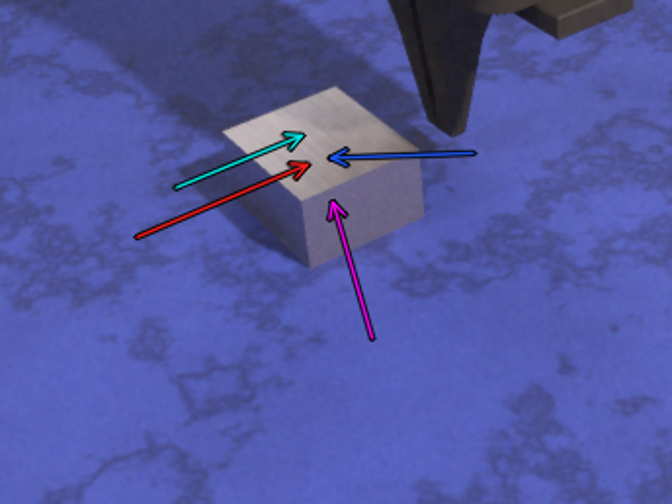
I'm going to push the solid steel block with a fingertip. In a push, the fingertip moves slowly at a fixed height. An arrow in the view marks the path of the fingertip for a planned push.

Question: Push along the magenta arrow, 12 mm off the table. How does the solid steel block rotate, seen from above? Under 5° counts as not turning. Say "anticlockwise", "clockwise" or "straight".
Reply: straight
